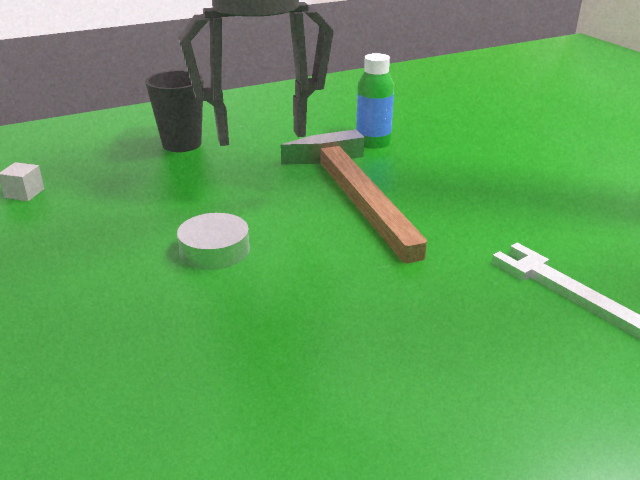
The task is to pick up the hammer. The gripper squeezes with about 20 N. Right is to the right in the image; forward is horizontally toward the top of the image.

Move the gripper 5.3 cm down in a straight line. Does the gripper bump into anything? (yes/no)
no
